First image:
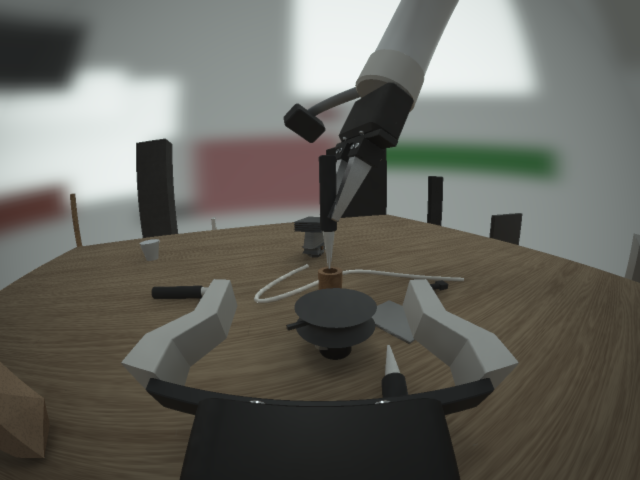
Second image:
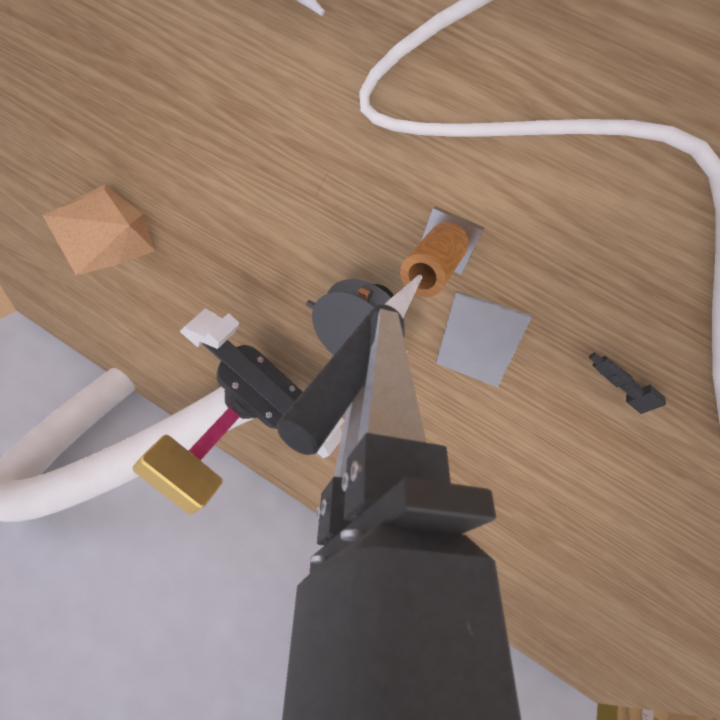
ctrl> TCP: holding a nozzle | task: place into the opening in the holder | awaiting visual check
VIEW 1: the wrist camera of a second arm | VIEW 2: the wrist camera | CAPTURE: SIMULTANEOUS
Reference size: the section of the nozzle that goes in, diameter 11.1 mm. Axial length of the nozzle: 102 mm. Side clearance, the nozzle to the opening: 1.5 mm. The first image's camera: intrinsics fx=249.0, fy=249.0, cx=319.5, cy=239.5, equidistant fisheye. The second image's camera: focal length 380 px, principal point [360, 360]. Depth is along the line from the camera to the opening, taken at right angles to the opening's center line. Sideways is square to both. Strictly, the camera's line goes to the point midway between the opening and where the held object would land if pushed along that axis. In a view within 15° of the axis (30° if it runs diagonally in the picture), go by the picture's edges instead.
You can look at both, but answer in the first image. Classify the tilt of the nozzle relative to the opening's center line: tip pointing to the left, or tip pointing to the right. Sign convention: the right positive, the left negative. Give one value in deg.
0
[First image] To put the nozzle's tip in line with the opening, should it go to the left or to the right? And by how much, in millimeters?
1 mm right
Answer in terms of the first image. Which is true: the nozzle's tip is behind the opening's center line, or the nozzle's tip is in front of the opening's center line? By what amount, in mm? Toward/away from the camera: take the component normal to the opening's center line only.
0 mm
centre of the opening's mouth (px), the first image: [330, 270]
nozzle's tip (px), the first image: [329, 268]
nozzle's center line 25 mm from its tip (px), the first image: [328, 242]
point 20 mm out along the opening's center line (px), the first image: [329, 249]
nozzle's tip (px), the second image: [419, 277]
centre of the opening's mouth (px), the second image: [422, 276]
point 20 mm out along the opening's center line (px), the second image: [405, 298]
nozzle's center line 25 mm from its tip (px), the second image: [398, 305]
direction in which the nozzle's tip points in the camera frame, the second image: [0.47, -0.62, 0.63]
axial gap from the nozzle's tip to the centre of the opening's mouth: 2 mm
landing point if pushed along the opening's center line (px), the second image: [421, 274]
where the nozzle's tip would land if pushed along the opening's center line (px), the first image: [329, 270]
